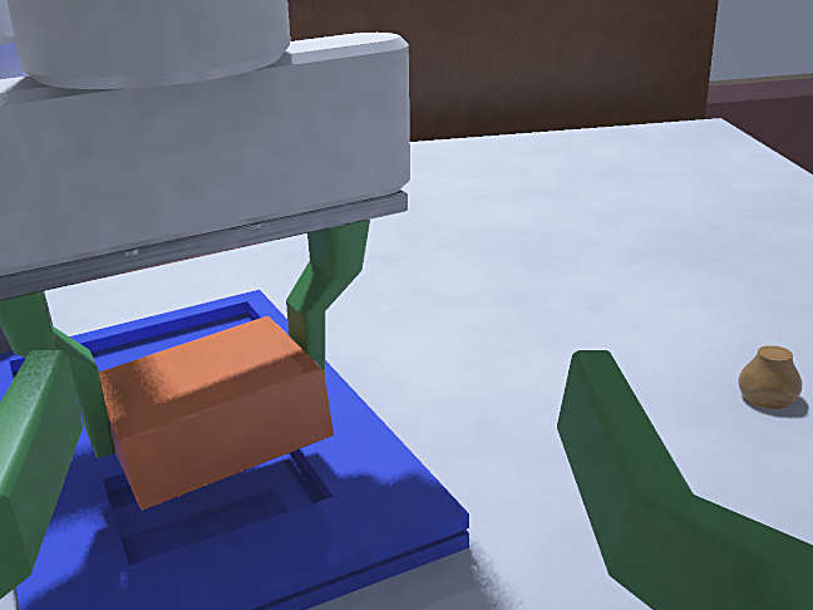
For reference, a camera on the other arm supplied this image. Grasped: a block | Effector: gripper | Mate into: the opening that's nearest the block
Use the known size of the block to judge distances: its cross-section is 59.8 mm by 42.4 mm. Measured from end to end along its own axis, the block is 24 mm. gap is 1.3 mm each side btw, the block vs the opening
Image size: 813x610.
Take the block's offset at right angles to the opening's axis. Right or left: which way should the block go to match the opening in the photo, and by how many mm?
Left, 4.0 mm

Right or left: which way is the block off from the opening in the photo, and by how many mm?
Right, 4.0 mm

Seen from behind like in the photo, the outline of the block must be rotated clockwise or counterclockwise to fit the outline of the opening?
clockwise

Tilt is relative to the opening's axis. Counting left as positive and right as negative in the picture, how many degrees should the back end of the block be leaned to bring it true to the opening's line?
-3°

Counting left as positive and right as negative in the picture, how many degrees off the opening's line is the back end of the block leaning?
3°

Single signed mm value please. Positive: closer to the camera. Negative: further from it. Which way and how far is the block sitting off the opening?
-3.5
